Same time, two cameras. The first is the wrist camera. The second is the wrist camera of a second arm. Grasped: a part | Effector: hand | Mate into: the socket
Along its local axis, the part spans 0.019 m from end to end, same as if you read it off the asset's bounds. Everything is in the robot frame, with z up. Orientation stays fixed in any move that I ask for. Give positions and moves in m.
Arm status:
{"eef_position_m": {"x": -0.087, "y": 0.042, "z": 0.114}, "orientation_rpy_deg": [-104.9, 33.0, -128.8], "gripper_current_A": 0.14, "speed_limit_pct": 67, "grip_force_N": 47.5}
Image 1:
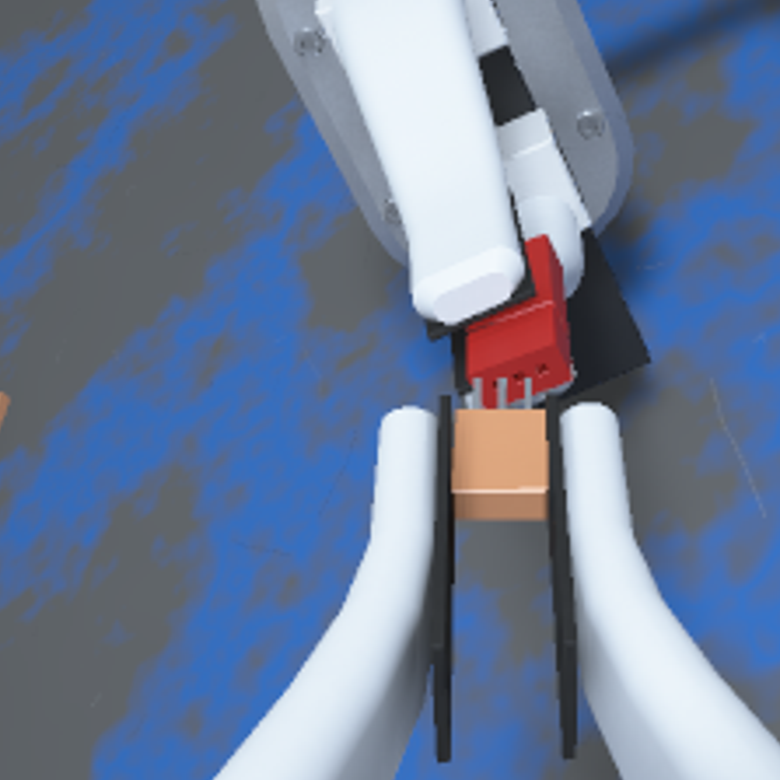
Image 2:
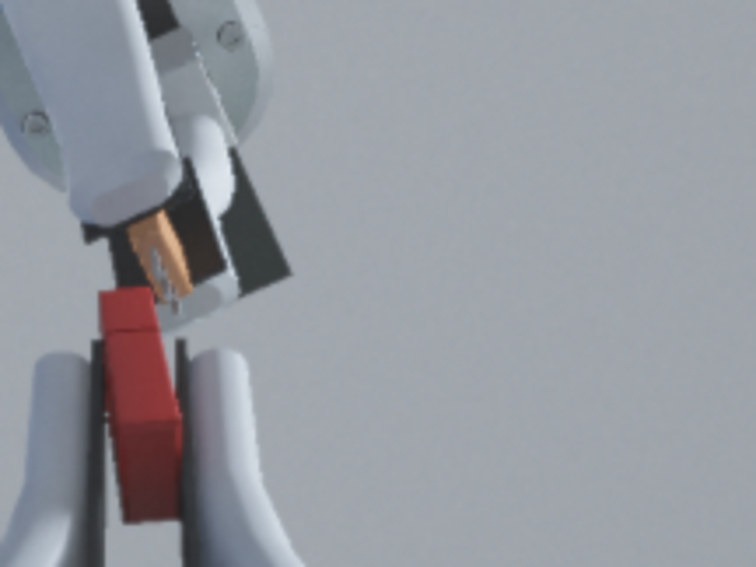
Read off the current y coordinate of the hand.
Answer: 0.042
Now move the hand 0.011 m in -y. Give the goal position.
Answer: {"x": -0.087, "y": 0.031, "z": 0.114}
